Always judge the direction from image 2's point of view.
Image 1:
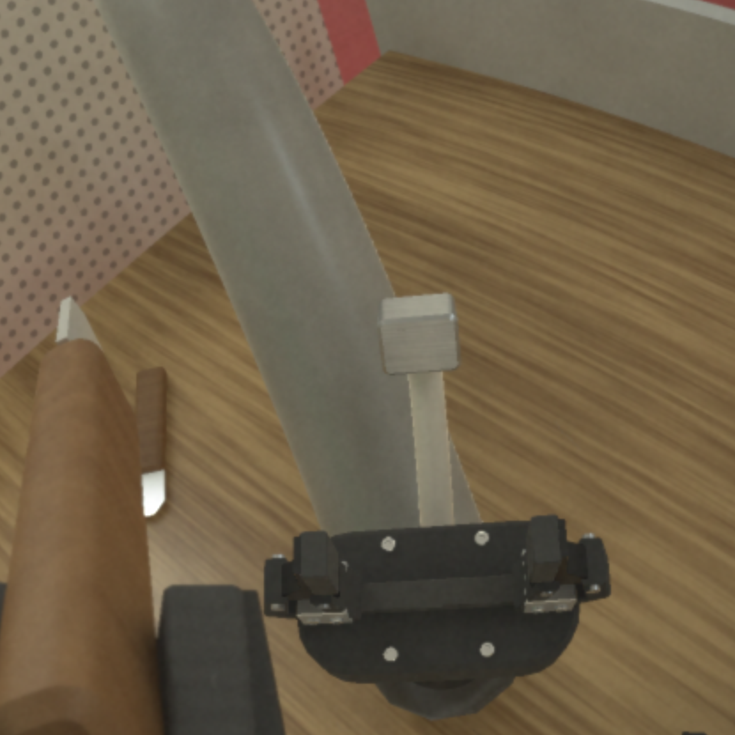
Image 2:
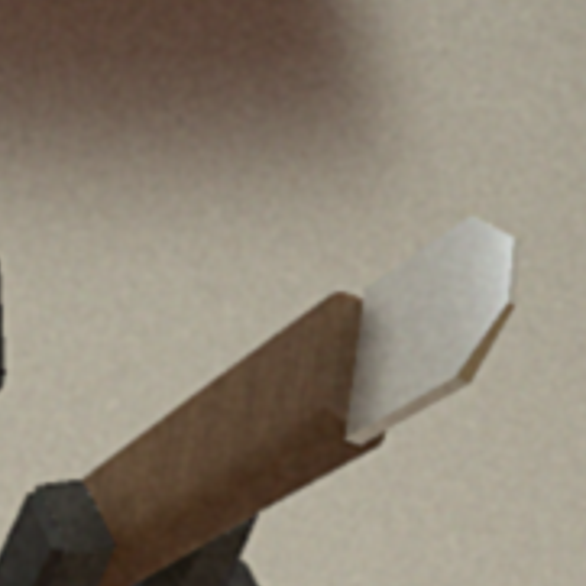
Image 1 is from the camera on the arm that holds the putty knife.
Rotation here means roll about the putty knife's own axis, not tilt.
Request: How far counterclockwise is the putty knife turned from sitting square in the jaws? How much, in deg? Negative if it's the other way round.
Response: -26
